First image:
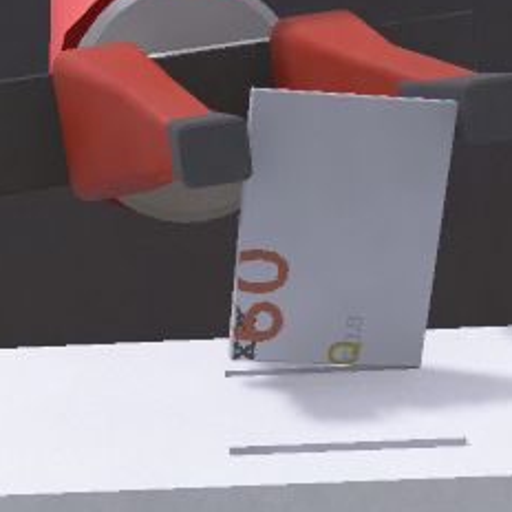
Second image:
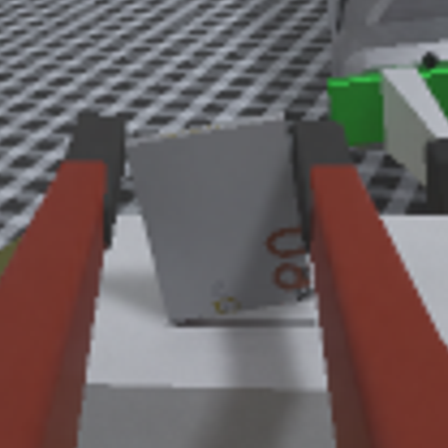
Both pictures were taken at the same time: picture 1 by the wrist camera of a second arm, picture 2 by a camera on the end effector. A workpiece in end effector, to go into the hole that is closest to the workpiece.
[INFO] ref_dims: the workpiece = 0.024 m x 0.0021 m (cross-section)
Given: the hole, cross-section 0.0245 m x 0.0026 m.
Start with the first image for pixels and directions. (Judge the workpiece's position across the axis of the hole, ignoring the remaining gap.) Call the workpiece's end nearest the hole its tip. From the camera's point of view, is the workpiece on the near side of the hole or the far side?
The near side.
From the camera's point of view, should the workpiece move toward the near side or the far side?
Toward the far side.
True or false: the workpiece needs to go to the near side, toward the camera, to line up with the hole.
False
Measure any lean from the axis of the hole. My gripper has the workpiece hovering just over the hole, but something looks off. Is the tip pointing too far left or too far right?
Too far left.
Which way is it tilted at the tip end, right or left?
left
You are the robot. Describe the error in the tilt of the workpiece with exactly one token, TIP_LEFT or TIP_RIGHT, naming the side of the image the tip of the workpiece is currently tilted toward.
TIP_LEFT
